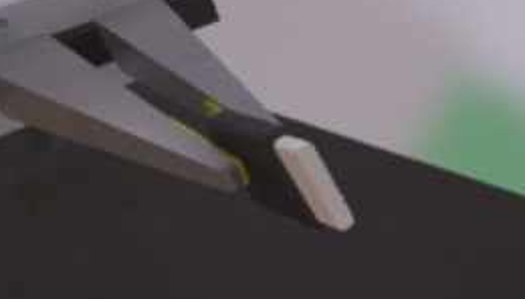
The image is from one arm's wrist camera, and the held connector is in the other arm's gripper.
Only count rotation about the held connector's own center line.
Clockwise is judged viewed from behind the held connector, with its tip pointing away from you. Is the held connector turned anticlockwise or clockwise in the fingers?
clockwise
